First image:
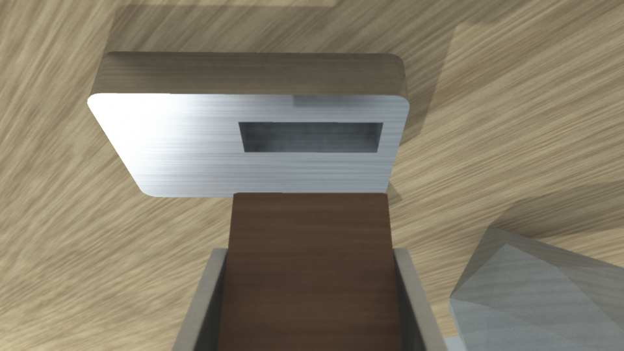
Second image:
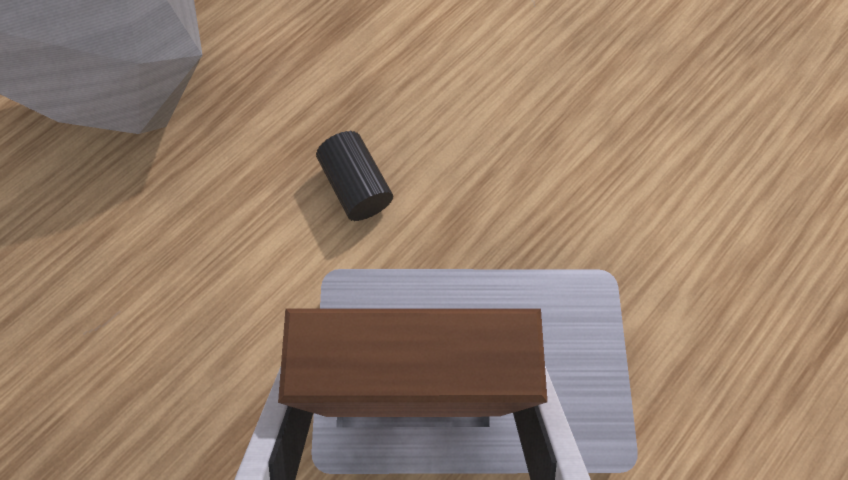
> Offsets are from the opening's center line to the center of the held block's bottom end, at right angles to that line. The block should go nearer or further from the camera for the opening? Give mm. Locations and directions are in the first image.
Nearer, 1 mm.
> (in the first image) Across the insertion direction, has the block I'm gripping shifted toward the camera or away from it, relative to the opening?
It has shifted away from the camera.
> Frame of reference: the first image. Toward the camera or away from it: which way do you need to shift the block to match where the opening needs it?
Toward
